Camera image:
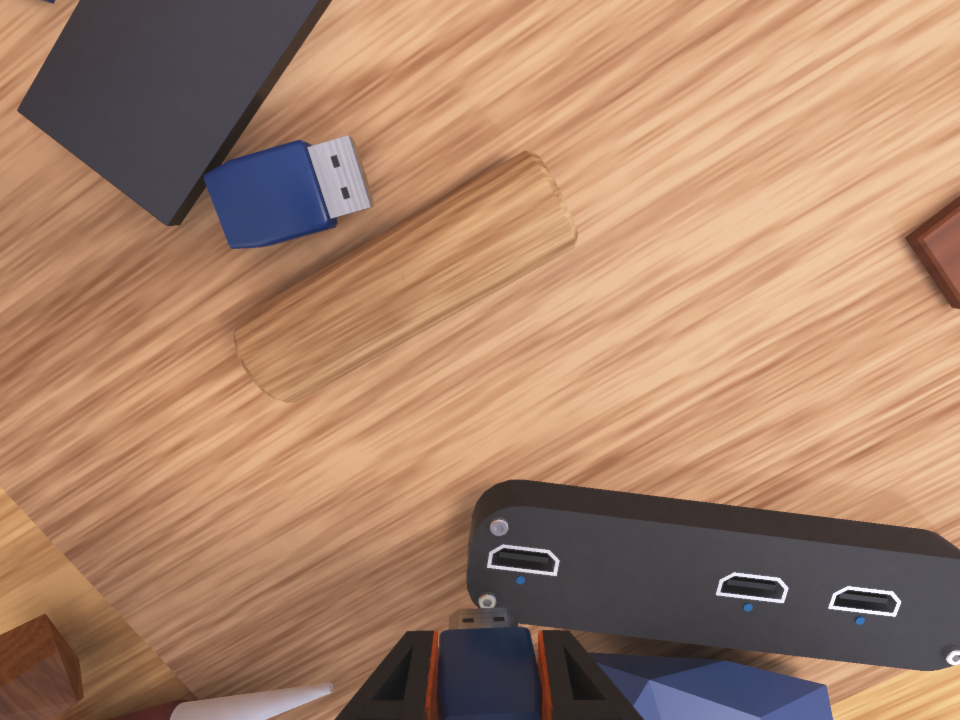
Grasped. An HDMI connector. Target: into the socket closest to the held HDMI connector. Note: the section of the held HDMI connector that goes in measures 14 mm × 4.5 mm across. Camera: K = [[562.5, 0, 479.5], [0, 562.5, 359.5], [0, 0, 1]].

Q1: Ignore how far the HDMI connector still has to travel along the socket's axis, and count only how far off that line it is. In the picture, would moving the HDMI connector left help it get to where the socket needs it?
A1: No

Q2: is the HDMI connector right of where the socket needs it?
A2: no

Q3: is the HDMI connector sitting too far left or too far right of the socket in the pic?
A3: too far left

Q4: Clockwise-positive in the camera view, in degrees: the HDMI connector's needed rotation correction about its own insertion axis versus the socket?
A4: 8°

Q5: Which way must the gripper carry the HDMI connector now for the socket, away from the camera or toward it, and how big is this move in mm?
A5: Toward the camera, 6 mm.

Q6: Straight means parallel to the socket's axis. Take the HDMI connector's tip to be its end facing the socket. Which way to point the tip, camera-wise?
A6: Toward the camera.

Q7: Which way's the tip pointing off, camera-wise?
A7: Away from the camera.

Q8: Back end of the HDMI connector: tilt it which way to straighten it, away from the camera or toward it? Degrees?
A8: Away from the camera, 6°

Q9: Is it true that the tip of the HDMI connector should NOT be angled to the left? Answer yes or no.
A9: yes

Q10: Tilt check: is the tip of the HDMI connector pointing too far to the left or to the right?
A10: left
